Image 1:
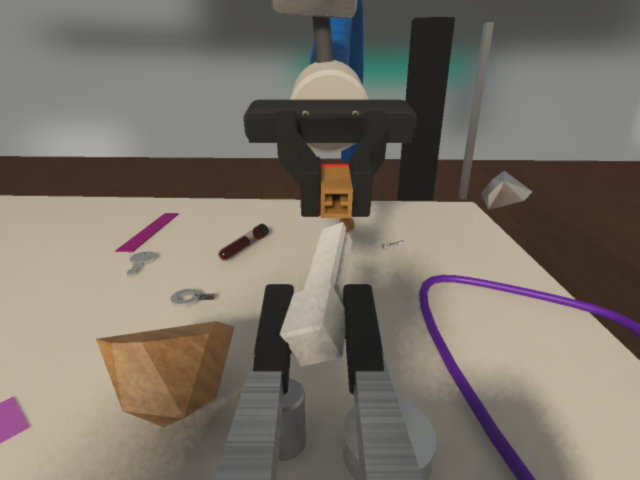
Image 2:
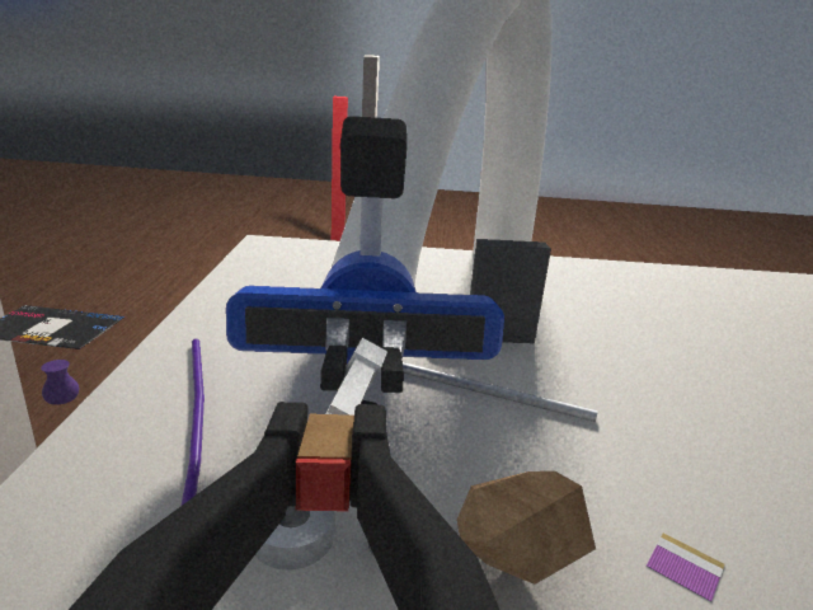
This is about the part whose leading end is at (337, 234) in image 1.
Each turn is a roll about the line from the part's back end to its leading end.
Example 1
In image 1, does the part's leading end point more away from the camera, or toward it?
away

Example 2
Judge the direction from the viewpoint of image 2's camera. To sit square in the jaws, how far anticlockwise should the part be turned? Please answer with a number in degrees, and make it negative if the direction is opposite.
26

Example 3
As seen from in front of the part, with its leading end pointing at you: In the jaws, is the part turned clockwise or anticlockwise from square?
clockwise

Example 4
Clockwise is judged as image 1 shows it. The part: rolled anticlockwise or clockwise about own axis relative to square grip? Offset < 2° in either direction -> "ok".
anticlockwise
